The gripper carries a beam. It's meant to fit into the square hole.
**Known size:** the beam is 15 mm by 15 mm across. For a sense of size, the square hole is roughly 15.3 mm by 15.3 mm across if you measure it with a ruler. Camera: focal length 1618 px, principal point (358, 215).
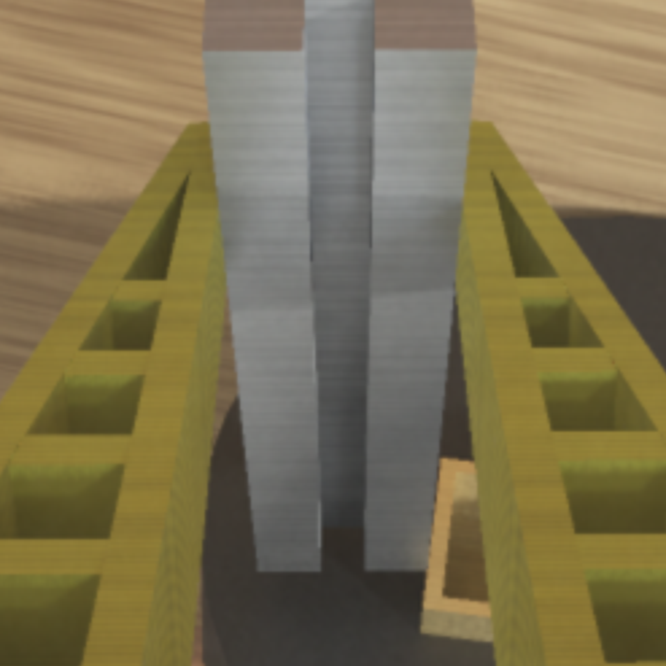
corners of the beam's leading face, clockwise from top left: (262, 422), (421, 421), (427, 570), (258, 571)
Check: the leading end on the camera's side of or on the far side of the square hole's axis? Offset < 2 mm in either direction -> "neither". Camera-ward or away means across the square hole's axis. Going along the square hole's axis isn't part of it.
neither
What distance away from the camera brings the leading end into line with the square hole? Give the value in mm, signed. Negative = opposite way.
-0.4
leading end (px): (342, 494)
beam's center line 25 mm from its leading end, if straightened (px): (353, 283)
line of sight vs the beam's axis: 27°
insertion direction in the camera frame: [-0.04, 0.79, 0.61]
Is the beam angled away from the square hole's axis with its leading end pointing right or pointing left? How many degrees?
0°
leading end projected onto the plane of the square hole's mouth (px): (341, 516)
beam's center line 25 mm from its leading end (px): (341, 350)
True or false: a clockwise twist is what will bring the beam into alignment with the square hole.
True
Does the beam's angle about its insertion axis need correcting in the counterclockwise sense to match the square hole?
No.
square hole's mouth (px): (532, 542)
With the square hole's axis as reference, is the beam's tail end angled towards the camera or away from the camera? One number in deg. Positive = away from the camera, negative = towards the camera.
-17
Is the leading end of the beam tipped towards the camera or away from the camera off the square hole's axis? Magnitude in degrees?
17° away
